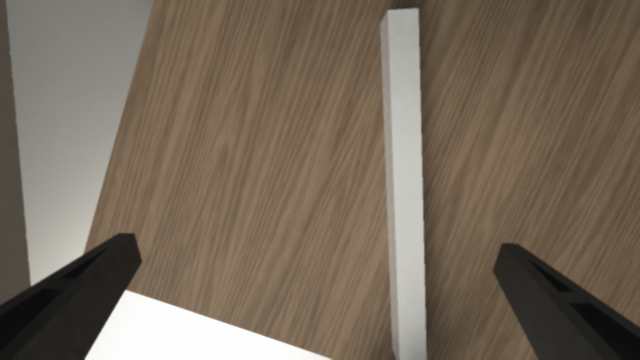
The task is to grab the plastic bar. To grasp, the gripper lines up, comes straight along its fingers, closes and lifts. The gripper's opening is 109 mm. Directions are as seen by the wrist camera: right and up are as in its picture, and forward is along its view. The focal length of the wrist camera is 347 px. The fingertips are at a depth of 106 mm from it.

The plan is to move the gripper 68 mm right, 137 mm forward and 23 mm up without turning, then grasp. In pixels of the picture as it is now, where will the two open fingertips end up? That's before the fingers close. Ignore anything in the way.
(337, 176) and (493, 180)

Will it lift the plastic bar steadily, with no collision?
Yes.

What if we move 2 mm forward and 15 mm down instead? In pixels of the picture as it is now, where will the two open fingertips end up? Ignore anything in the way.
(142, 294) and (493, 303)

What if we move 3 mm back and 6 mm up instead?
(133, 229) and (502, 239)
